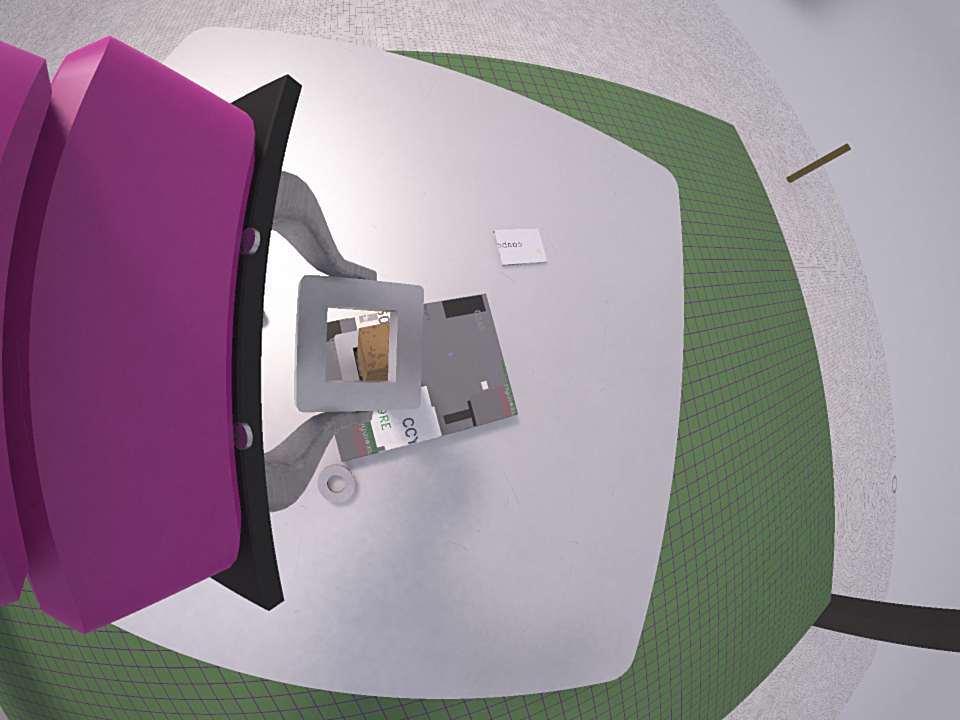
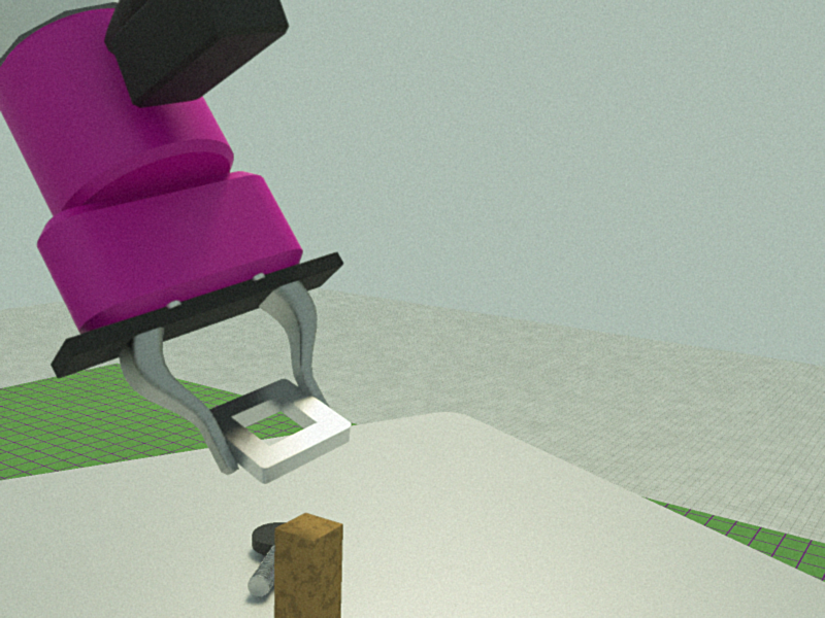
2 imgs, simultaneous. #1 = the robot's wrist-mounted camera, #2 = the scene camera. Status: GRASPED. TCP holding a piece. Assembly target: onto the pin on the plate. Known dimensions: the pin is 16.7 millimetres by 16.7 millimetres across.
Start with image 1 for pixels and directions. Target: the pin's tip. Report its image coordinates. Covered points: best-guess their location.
(384, 344)
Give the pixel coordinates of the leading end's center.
(356, 345)
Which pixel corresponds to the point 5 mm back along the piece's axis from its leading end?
(360, 345)
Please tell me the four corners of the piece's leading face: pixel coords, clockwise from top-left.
(298, 277), (415, 288), (411, 405), (294, 408)
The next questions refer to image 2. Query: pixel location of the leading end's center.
(275, 436)
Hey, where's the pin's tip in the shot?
(309, 526)
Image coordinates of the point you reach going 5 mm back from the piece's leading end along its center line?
(275, 424)
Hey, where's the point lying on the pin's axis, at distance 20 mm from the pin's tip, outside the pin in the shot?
(310, 470)
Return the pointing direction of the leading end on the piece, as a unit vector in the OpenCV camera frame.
[-0.09, 0.88, 0.47]
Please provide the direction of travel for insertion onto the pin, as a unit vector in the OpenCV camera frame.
[-0.04, 0.98, 0.18]
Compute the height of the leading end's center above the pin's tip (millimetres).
31
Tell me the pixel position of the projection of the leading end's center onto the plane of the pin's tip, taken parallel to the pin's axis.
(274, 521)
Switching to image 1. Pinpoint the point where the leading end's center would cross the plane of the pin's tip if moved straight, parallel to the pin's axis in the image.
(355, 362)
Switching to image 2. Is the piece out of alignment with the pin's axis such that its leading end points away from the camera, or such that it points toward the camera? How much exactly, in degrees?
18° away
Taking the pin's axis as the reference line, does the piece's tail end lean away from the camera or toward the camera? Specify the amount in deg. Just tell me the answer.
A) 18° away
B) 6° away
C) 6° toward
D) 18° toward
D
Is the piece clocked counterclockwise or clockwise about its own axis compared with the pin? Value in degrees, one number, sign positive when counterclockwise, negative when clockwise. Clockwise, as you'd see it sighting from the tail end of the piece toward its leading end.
-12
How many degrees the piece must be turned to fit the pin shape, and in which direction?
12° counterclockwise
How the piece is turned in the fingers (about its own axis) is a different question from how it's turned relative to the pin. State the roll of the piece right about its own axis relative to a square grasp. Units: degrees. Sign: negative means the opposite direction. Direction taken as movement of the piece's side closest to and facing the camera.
0
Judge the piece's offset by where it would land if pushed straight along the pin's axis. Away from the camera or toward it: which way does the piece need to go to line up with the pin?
toward
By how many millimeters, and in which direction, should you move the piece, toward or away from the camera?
4 mm toward the camera
